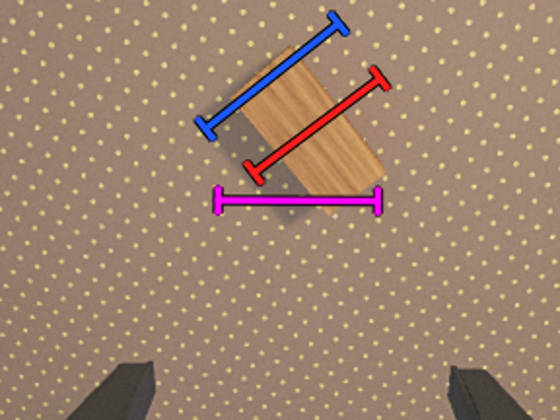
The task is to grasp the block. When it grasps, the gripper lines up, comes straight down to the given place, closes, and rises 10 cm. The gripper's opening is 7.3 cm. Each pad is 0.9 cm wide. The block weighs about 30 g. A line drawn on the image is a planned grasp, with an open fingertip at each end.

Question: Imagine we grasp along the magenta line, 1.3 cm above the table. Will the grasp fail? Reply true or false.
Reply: true
